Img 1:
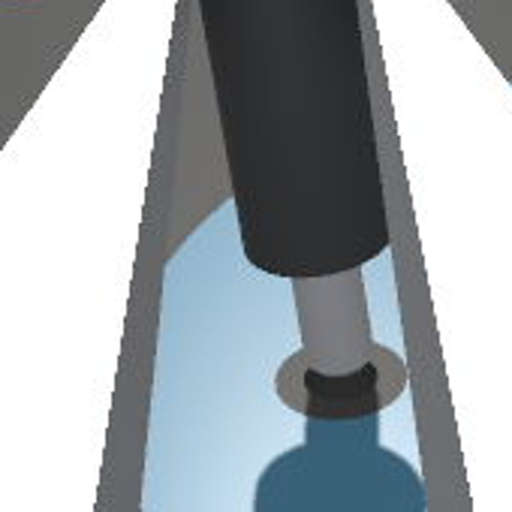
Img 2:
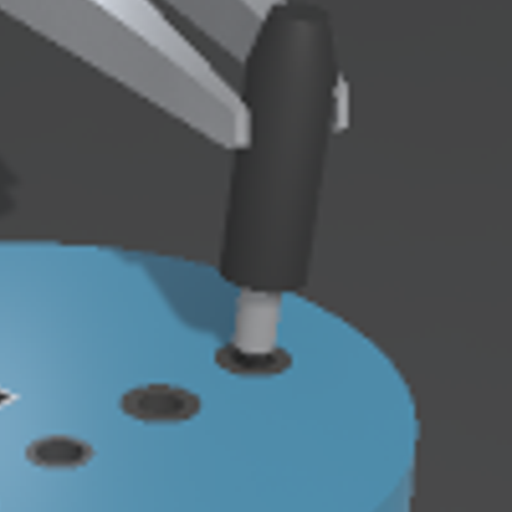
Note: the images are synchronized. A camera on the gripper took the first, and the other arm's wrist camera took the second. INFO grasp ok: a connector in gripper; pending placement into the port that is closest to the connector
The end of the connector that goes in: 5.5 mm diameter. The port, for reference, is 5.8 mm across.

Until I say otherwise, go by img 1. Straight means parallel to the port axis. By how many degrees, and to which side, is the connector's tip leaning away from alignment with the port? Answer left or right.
4 degrees, right
